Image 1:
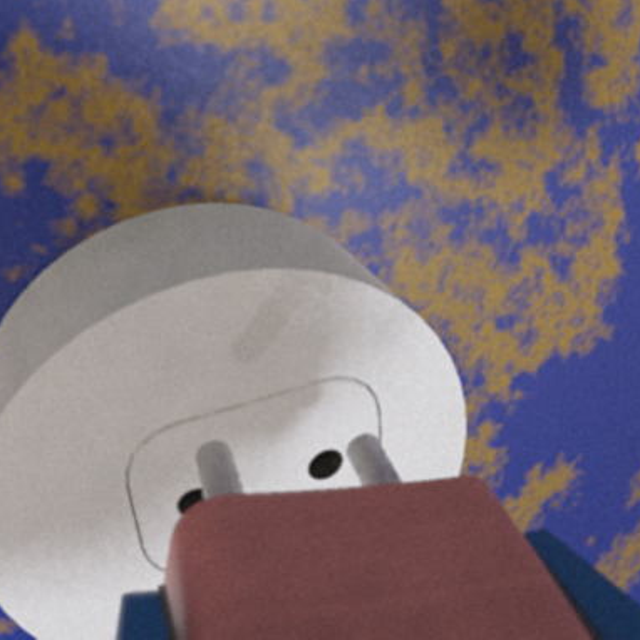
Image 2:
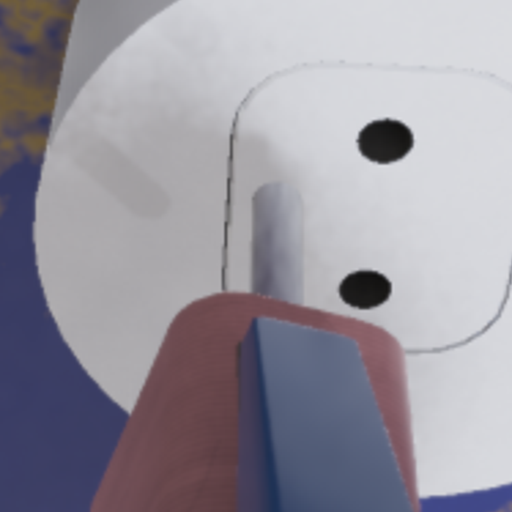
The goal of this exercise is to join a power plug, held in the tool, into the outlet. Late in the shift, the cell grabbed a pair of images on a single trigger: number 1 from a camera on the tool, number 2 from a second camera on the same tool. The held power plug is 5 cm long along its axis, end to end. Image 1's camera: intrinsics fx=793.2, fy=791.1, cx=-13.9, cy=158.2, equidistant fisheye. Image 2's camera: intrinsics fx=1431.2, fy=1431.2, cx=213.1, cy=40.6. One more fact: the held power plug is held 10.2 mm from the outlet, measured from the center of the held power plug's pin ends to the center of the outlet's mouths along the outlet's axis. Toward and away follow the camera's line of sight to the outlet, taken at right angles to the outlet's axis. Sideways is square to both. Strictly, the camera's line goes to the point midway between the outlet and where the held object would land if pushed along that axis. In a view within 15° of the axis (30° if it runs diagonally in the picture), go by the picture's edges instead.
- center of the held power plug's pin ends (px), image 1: [289, 449]
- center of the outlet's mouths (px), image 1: [261, 484]
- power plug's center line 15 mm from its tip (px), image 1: [321, 529]
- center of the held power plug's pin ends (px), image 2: [243, 267]
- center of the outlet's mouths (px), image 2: [374, 218]
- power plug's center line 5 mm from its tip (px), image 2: [242, 308]
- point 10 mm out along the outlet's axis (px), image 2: [382, 288]
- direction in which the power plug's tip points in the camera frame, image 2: [0.04, -0.60, 0.80]
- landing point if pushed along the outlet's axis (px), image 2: [244, 197]
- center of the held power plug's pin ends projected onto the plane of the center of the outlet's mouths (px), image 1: [265, 407]

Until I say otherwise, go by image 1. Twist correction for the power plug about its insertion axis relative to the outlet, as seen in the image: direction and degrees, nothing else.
counterclockwise 15°

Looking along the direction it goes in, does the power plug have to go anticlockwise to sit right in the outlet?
Yes

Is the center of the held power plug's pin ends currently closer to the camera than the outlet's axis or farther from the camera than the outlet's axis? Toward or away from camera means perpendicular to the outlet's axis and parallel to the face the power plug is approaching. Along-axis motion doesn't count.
closer

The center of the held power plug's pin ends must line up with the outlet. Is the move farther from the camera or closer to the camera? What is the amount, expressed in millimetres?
12 mm farther

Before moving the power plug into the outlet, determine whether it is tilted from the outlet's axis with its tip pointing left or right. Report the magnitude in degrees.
4 degrees right

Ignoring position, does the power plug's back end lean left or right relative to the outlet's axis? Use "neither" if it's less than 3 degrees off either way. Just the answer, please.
left

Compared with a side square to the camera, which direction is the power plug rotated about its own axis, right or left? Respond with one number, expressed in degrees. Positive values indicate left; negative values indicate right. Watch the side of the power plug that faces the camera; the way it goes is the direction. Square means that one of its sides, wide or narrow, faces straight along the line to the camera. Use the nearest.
-28

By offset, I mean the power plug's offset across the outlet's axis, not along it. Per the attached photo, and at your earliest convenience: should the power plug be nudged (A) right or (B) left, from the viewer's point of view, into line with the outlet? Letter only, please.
B

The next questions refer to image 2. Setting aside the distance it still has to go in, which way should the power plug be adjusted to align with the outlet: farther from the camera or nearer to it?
Farther

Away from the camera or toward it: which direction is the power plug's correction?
Away from the camera.
